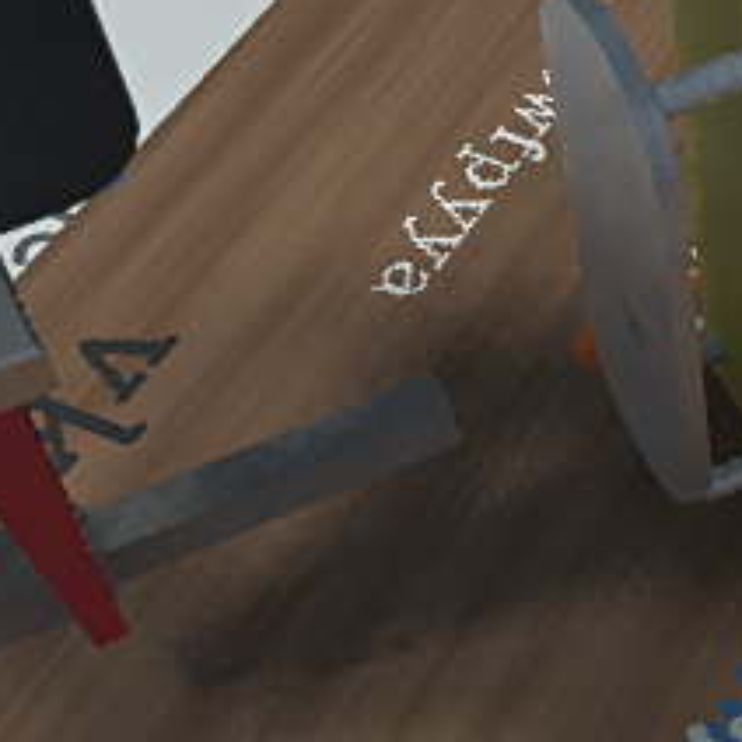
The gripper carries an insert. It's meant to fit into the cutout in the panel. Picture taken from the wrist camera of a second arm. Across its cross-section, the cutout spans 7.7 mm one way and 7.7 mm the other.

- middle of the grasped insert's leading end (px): (448, 407)
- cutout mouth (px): (635, 327)
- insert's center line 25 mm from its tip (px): (276, 477)
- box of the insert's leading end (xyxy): [436, 376, 461, 437]
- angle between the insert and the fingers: 88°
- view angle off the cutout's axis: 78°
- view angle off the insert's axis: 82°
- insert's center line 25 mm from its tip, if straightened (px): (276, 479)
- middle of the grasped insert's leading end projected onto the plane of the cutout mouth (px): (630, 330)
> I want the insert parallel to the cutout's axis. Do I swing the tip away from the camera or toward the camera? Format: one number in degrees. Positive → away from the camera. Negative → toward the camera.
-1
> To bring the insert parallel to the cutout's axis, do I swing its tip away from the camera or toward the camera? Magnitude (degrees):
toward, 1°
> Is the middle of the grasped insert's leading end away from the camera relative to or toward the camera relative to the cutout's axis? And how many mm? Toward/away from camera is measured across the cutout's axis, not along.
Unclear from this view: probably between 3.0 mm toward and 8.0 mm away. I'd look again from closer, or from another side.
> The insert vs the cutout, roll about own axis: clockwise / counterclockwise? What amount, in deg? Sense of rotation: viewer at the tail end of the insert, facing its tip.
Hard to tell from this view: somewhere between 18° clockwise and 13° counterclockwise. A closer look or another angle would help.
